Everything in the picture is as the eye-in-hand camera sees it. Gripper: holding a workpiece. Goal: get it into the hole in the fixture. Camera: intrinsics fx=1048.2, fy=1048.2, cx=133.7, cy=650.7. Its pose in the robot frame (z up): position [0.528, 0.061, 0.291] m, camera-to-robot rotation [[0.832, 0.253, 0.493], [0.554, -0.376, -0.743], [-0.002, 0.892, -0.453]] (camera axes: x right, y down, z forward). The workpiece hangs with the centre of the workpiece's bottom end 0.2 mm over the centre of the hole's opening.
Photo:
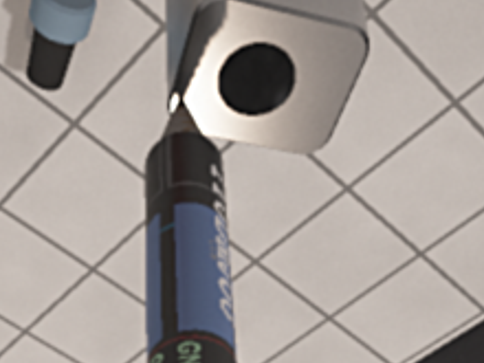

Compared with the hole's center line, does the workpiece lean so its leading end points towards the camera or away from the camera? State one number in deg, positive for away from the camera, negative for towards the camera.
4

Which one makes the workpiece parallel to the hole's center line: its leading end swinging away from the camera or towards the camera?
towards

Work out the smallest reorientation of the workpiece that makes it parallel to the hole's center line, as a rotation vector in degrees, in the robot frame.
[3, 2, 0]

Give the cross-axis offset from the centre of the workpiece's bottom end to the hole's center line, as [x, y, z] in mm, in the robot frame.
[9.3, 11.2, 0.0]

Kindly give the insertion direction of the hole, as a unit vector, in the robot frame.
[0.00, 0.00, -1.00]

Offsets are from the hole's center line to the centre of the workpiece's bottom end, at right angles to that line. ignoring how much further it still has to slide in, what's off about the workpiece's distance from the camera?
it's too far

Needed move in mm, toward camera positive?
2 mm

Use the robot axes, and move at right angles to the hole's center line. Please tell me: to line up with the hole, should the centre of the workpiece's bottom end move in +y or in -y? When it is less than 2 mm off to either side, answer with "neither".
+y

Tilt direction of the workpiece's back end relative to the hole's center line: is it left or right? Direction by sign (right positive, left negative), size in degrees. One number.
1

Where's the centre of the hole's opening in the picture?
[256, 80]

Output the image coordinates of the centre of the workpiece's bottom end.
[181, 101]

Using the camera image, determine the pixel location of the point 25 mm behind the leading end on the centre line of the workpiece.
[184, 183]

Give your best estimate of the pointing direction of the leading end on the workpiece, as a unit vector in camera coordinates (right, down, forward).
[0.00, -0.86, 0.51]

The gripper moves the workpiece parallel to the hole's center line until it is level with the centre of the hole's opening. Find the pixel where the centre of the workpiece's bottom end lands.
[181, 100]
